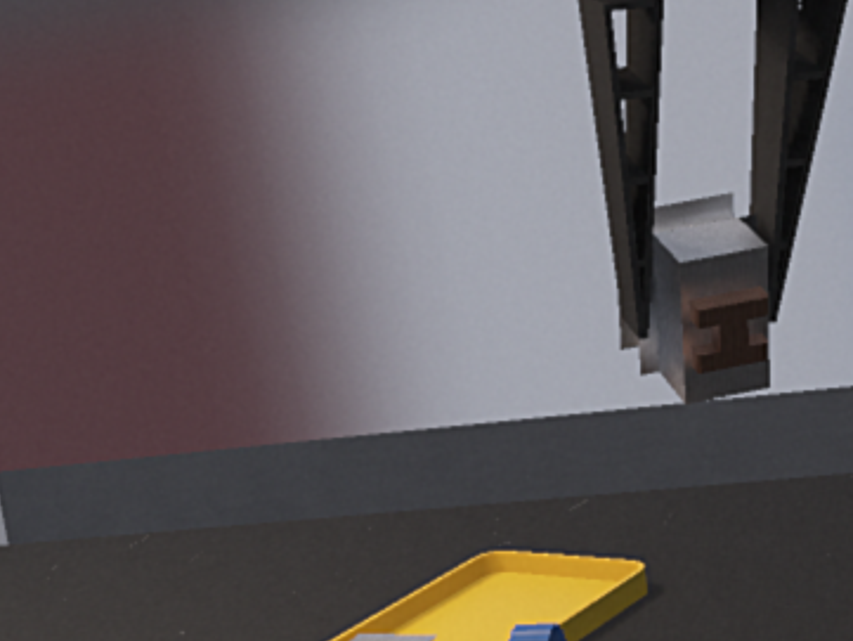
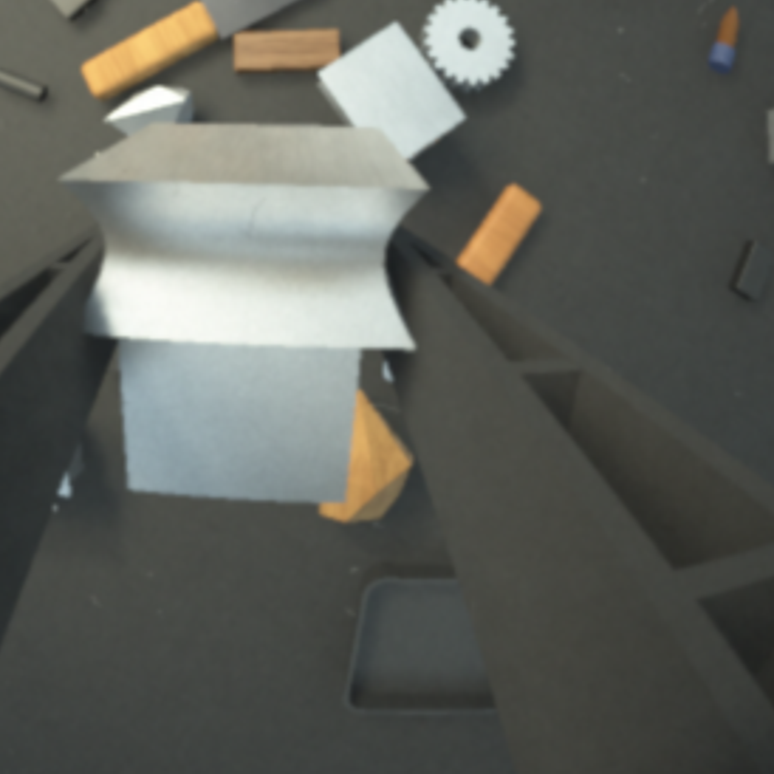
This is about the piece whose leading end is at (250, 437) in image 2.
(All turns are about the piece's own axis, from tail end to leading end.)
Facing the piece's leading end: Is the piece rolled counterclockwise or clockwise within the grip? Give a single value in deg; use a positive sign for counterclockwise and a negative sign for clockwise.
4

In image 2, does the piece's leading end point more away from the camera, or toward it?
away

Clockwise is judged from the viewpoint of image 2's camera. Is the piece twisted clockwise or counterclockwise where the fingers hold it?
clockwise
